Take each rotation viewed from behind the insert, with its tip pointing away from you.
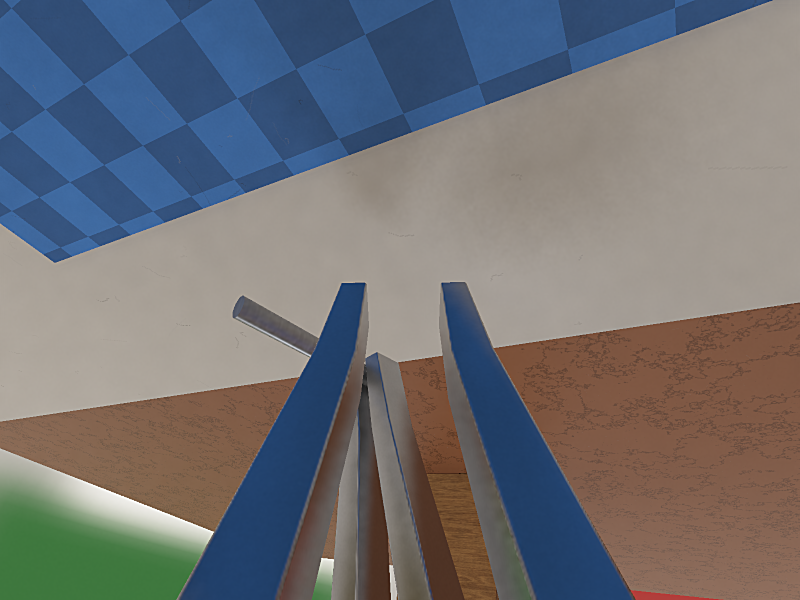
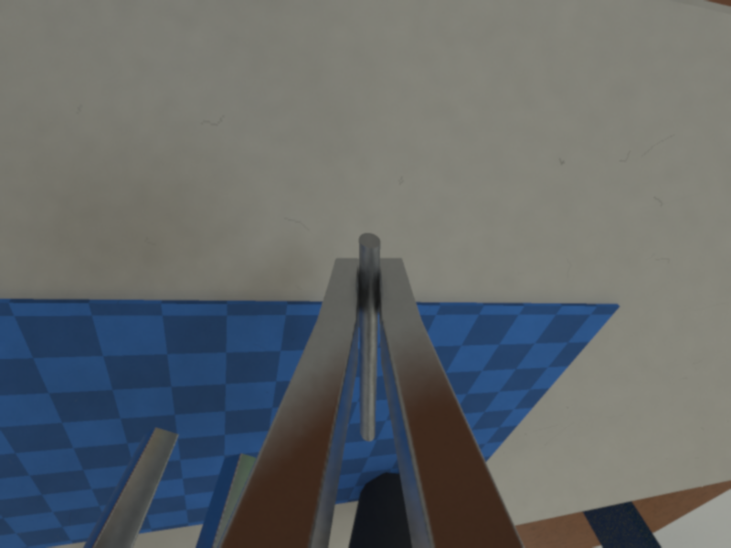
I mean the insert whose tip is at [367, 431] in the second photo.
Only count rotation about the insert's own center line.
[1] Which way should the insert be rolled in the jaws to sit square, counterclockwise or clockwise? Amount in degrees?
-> Clockwise, 13°
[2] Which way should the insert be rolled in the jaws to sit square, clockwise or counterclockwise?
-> Clockwise
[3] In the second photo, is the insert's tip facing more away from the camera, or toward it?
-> Away
